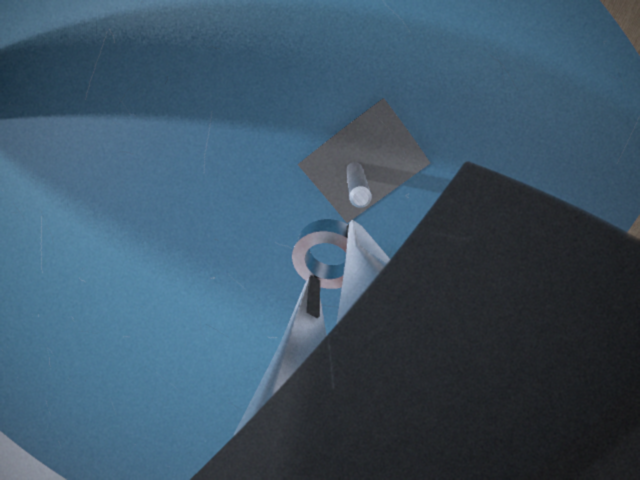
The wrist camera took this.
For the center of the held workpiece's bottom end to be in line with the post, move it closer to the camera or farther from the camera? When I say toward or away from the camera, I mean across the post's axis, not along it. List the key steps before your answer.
Leading end at (330, 248), post at (360, 198)
Gap along the axis ≈ 9.7 mm
Pushed straight on, it lands at (330, 239)
Its miss has a component of 39.7 px farther from the camera
Scale that way ≈ 1.92 px/mm
Offset = 39.7 / 1.92 = 20.7 mm
So: Closer
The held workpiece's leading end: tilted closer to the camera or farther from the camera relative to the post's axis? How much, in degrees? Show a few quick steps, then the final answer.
Leading end at (330, 248)
10 mm back along its center line: (327, 261)
If it were straight, that would be at (330, 258)
The difference has a component of 3.0 px farther from the camera
At about 1.97 px/mm, that's 3.0 / 1.97 = 1.5 mm
Its rear end leans asin(1.5 / 10) = 9° that way, so its leading end points closer to the camera
So: Closer, 9°
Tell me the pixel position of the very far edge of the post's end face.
(361, 205)
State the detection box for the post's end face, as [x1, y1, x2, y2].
[352, 190, 368, 205]
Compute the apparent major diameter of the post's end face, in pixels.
16 px
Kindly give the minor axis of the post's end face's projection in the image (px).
15 px
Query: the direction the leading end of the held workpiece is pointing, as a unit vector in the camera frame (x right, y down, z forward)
[0.17, -0.56, 0.81]
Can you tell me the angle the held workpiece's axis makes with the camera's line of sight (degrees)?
36°
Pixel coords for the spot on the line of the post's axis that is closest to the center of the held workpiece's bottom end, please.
(362, 204)
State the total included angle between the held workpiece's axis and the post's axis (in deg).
12°
